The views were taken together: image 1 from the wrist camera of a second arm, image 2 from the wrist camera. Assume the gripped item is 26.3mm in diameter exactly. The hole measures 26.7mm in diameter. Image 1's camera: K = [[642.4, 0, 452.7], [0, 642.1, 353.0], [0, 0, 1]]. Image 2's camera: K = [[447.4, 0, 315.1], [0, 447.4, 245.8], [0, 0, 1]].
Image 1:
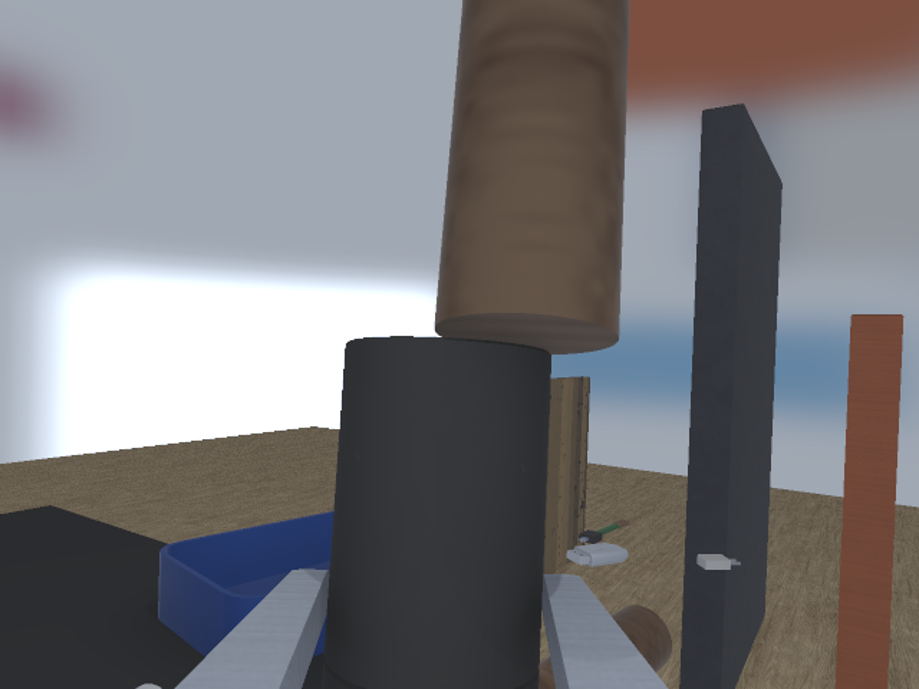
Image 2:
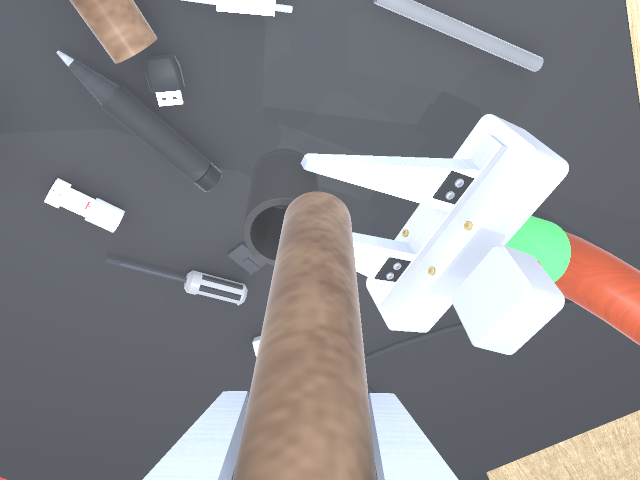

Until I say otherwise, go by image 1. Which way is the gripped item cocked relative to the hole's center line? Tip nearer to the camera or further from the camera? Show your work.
Tip at [525, 336]
50 mm back along its center line: [543, 28]
If it were straight, that would be at [539, 7]
The difference has a component of 19.4 px further from the camera
At about 4.0 px/mm, that's 19.4 / 4.0 = 4.8 mm
Its back end leans asin(4.8 / 50) = 6° that way, so its tip points nearer to the camera
Answer: nearer
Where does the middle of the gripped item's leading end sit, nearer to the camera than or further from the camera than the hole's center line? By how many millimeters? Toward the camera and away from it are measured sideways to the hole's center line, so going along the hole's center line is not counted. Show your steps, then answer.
Image 1: tip at [525, 336], hole at [448, 348]
Image 2: tip at [317, 222], hole at [283, 234]
Let g be the gap along the axis, d the offset away from image 1's camera, and s the offset to the right in image 1
s ≈ 11.4 mm
In image 1 it looks 2.4 mm out along the axis: 1.0 g - 0.1 d + 0.01 s = 2.4
In image 2 it looks 13.0 mm across the axis (right is positive): -0.91 d + 0.42 s = 13.0
Solving: g = 1.4 mm, d = -9.0 mm
Answer: nearer, 9.0 mm
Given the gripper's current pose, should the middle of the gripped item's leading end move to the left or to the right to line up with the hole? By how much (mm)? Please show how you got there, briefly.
Tip at [525, 336], hole at [448, 348]
Gap along the axis ≈ 1.5 mm
Pushed straight in, it lands at [524, 346]
Its miss has a component of 75.6 px to the right
Scale that way ≈ 6.63 px/mm
Offset = 75.6 / 6.63 = 11.4 mm
Answer: left, 11.4 mm
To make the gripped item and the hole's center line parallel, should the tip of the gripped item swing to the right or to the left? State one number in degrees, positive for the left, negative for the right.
-1
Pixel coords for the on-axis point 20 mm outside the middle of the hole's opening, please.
[455, 225]
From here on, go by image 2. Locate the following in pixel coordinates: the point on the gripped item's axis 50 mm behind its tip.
[313, 299]
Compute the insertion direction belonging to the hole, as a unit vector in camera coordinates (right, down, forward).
[-0.05, -0.55, 0.83]
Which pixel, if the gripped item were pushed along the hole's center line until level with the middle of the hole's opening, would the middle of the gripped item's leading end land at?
[317, 220]
